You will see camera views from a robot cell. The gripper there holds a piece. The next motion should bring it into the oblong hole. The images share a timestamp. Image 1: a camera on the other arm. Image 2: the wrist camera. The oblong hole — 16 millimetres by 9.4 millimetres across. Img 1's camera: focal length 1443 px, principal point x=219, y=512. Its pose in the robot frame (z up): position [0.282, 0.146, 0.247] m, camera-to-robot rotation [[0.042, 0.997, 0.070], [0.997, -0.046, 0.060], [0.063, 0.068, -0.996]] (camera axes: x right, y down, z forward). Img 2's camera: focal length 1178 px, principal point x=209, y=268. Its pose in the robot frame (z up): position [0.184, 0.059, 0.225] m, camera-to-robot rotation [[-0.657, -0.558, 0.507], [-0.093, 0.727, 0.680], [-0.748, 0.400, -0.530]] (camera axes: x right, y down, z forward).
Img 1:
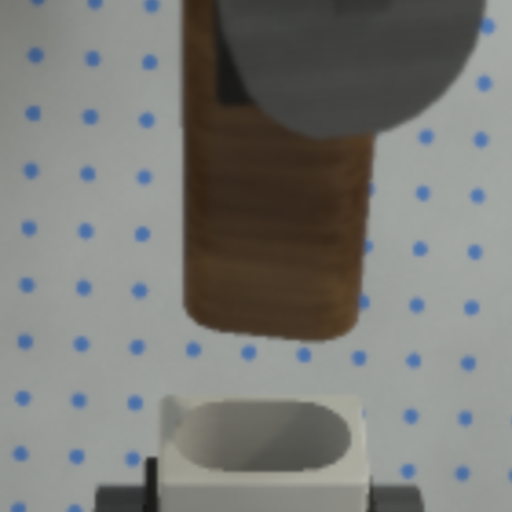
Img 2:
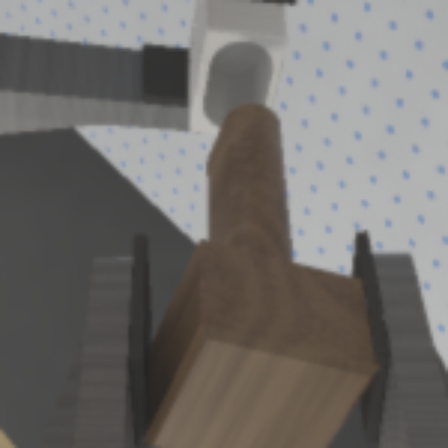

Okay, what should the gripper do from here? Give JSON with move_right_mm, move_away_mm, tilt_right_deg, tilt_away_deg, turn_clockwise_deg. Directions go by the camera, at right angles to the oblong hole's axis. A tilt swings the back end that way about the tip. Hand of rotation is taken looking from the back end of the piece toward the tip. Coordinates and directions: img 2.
{"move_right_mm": -0.3, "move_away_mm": -0.4, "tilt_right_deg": 0, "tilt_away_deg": 0, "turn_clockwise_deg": -10}
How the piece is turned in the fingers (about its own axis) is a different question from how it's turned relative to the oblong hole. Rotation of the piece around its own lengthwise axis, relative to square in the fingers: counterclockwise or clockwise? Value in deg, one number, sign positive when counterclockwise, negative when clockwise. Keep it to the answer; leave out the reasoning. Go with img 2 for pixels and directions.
-20.0
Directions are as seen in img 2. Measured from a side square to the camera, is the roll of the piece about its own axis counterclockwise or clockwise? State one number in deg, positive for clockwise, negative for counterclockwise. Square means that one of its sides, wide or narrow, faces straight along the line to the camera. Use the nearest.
+23.2
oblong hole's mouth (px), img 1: x=262, y=435
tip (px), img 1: x=271, y=307
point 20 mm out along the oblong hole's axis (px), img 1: x=269, y=246
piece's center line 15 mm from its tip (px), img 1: x=277, y=146
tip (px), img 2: x=243, y=145
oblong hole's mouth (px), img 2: x=237, y=87
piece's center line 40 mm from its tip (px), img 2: x=255, y=356
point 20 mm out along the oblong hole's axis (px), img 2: x=242, y=171
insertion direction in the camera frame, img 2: [-0.01, -0.68, 0.73]
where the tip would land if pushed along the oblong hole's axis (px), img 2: x=240, y=89
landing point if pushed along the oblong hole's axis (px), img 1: x=265, y=432
